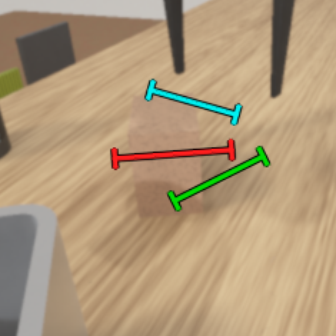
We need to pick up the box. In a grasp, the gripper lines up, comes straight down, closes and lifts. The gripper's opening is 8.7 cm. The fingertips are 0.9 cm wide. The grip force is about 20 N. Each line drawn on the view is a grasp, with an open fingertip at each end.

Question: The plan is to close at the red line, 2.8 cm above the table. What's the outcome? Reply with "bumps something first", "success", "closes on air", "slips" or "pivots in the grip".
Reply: success
